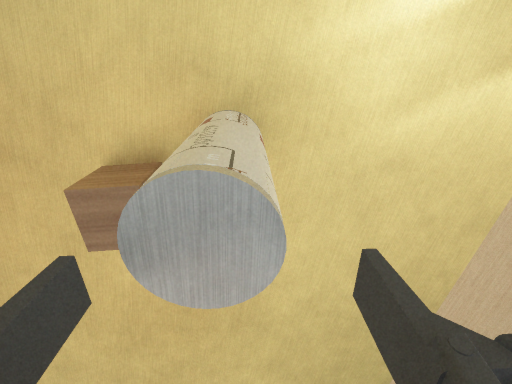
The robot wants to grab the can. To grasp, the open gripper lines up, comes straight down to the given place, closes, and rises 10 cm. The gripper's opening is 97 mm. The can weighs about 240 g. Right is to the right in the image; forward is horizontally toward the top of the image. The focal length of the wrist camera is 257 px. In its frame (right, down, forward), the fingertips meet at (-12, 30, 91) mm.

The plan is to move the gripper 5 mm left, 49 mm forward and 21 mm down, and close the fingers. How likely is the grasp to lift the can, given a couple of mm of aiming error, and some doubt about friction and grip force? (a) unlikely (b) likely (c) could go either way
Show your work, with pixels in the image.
Open fingertips: (63, 127) and (341, 124)
Their height above the table: 110 mm
Way in: clear.
The fingers overlap it by 24 mm from their tips.
They meet a corner or a slope.
That's too steep for friction to hold.
Answer: a

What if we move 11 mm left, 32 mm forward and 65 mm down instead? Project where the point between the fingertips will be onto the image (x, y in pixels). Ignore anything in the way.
(209, 143)

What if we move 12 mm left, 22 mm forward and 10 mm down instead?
(187, 208)

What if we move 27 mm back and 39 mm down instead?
(231, 264)
